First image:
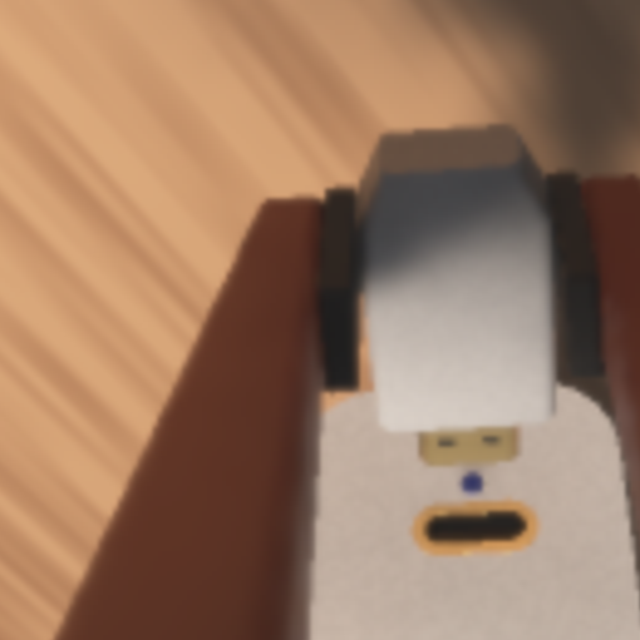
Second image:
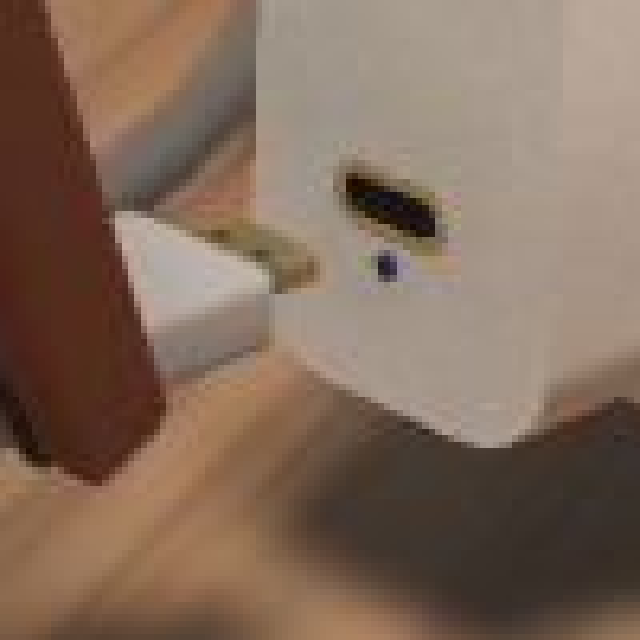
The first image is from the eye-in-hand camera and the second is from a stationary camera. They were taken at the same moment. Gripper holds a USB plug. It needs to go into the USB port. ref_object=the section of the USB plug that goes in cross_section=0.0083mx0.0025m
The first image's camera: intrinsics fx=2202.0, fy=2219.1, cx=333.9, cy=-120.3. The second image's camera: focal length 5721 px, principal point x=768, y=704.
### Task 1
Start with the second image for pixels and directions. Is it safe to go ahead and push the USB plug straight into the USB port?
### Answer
Yes. It's lined up and straight, so push it straight in.
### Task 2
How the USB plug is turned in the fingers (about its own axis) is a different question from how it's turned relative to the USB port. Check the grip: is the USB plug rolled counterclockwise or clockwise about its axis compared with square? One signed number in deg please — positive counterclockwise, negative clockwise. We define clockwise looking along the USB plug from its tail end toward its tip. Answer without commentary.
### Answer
0.0
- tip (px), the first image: x=469, y=453
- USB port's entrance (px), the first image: x=475, y=527
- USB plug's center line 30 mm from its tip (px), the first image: x=452, y=207
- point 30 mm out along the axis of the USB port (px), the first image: x=459, y=300
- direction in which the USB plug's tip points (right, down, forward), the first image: [0.08, 0.76, 0.64]
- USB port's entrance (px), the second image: x=390, y=207
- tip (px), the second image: x=277, y=249
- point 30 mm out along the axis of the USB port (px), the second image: x=60, y=330
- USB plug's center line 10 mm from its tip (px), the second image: x=167, y=290
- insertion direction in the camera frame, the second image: [0.66, -0.32, 0.68]
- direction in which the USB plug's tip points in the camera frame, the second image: [0.66, -0.32, 0.68]
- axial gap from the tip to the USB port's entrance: 10.6 mm
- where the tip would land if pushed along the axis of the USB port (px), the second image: x=390, y=207
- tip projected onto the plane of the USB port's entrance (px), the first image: x=475, y=527
